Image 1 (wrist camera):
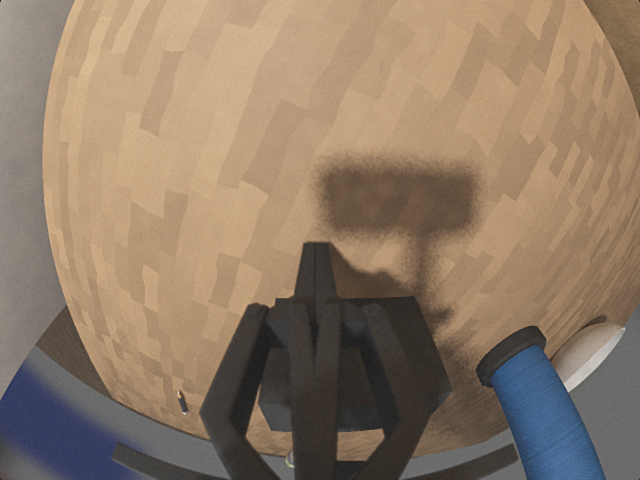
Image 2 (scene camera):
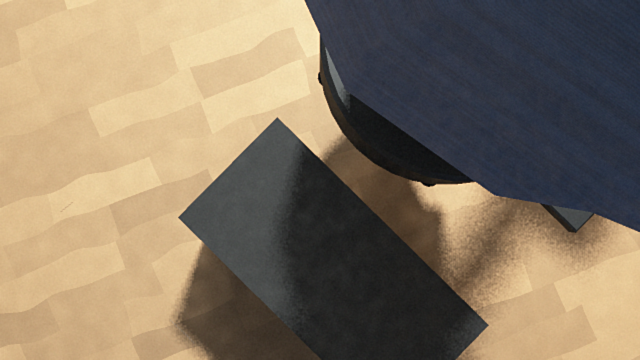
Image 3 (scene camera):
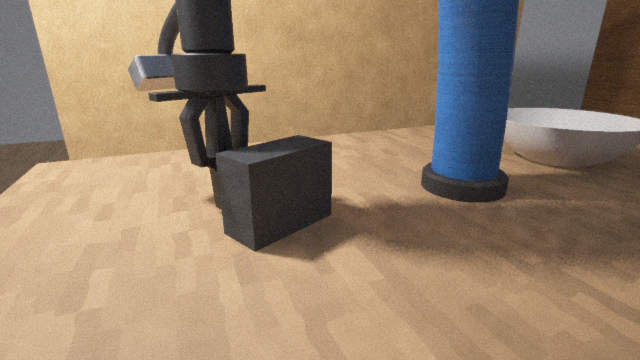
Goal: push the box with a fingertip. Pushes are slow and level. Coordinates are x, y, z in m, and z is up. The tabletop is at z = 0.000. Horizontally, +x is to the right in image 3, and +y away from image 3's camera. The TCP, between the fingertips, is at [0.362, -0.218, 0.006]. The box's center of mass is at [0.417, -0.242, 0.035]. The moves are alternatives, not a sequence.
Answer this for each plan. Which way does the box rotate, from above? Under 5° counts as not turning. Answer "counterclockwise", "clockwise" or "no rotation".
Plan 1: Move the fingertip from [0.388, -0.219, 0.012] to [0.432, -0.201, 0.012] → clockwise
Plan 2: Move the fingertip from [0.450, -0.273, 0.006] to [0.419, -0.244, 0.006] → no rotation
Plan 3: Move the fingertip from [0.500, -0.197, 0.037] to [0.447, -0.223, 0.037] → no rotation
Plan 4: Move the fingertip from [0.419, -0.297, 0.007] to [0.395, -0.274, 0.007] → clockwise
